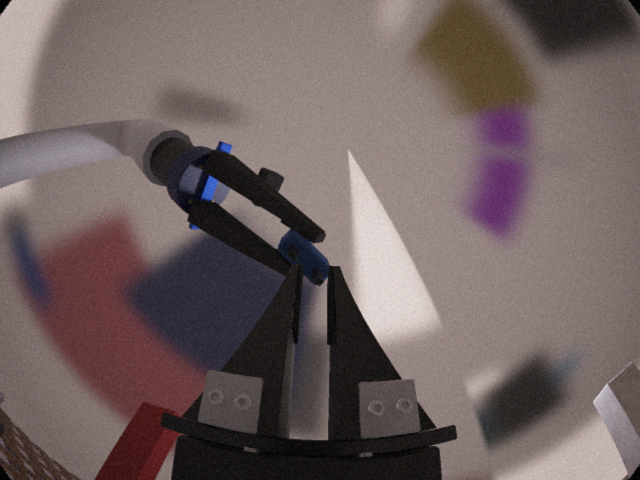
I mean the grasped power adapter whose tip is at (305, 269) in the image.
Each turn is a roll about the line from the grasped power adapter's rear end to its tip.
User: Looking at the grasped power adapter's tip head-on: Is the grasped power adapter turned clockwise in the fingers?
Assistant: yes
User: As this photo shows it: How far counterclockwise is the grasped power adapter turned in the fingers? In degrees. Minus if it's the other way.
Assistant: -21
